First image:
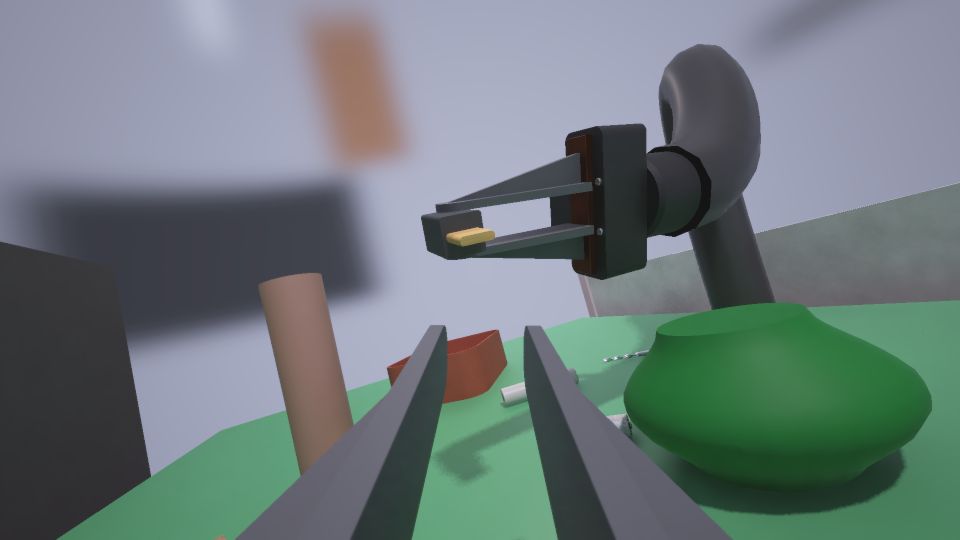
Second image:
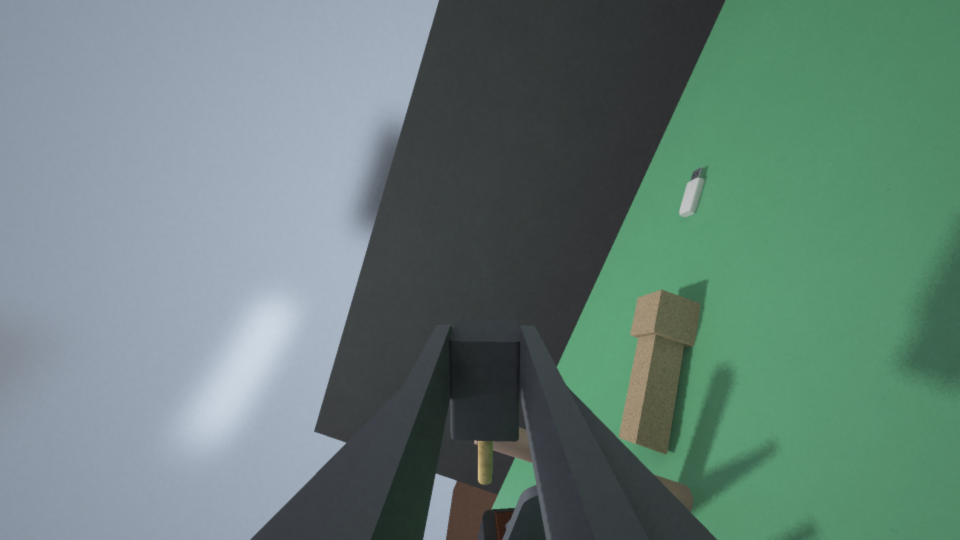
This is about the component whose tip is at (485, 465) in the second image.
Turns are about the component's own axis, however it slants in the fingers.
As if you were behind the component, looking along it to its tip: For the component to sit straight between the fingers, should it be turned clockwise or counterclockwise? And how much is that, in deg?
counterclockwise, 1.9 degrees
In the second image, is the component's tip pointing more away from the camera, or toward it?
away
